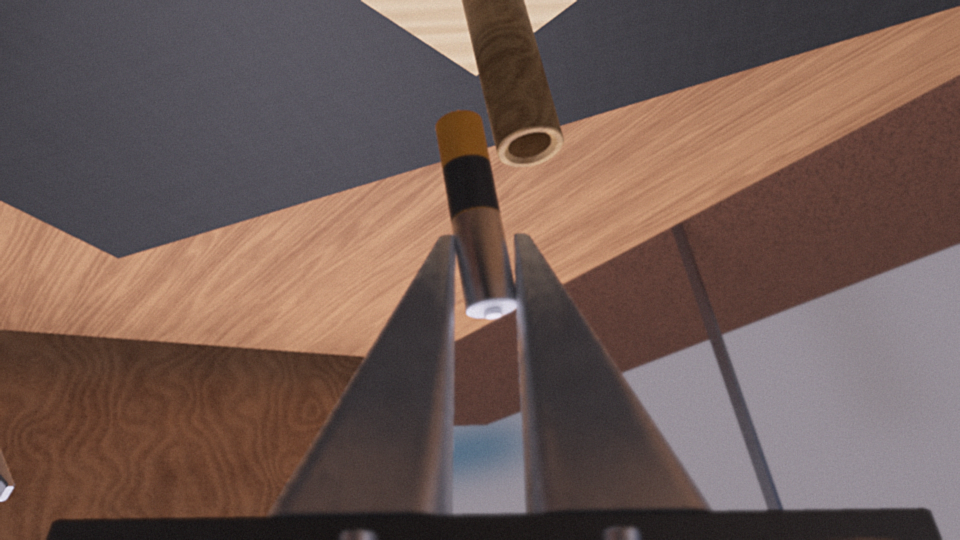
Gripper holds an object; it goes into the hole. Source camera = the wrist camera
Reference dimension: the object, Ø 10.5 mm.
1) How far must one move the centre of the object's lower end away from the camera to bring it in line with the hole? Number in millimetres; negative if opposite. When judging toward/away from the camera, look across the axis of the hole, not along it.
23.8
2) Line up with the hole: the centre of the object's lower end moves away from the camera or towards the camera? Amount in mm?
away, 23.8 mm
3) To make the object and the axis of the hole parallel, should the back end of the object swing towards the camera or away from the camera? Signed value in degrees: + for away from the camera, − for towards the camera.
-2
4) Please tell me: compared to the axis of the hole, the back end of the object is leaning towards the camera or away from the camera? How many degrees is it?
away, 2 deg
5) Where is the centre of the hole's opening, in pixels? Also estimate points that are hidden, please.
x=530, y=148
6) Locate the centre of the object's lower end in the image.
x=458, y=123
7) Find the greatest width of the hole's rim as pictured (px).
45 px
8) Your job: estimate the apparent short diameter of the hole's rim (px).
24 px
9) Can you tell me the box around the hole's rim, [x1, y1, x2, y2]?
[508, 134, 552, 161]
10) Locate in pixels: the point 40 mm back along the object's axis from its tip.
x=489, y=290
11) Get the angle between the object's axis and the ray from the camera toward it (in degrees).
55 deg
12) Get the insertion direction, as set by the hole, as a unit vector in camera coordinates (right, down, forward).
[-0.18, -0.90, 0.40]
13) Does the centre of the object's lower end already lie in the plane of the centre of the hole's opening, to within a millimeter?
no
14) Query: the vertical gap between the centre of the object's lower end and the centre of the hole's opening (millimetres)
4.5 mm
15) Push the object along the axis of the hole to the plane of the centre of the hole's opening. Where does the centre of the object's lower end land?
x=455, y=106
